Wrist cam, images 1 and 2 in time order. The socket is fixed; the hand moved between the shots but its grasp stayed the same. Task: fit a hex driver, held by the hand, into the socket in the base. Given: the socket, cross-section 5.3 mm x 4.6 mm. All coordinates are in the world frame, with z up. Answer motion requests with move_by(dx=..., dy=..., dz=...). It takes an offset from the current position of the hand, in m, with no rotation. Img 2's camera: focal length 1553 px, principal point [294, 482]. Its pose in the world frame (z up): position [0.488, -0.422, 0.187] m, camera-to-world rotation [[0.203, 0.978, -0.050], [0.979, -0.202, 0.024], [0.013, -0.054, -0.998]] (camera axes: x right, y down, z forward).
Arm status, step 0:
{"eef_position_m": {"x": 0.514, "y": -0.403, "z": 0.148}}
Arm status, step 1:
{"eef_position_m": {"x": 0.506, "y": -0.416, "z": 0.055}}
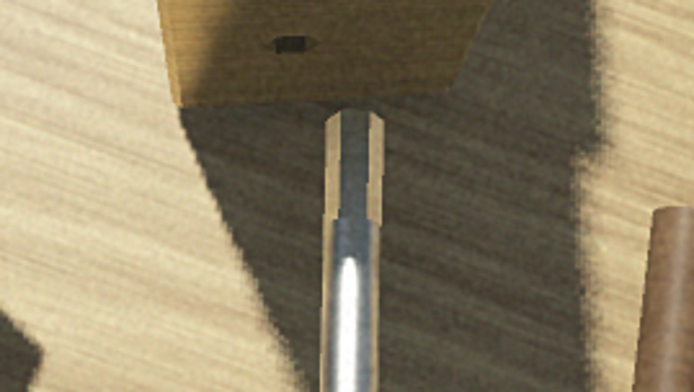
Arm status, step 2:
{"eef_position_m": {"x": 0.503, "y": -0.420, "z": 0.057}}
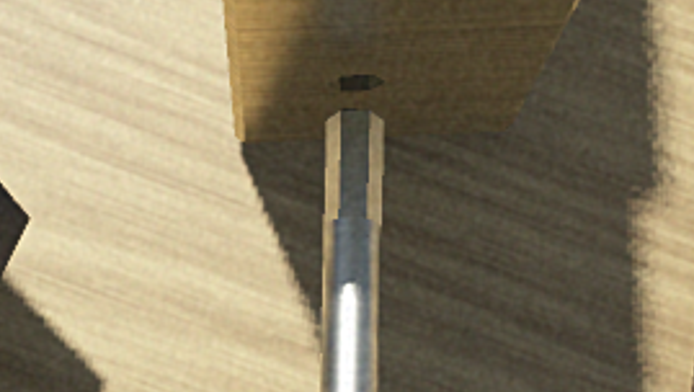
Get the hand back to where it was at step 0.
move_by(dx=0.011, dy=0.017, dz=0.091)

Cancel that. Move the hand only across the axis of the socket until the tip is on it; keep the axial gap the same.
move_by(dx=0.000, dy=0.000, dz=-0.001)
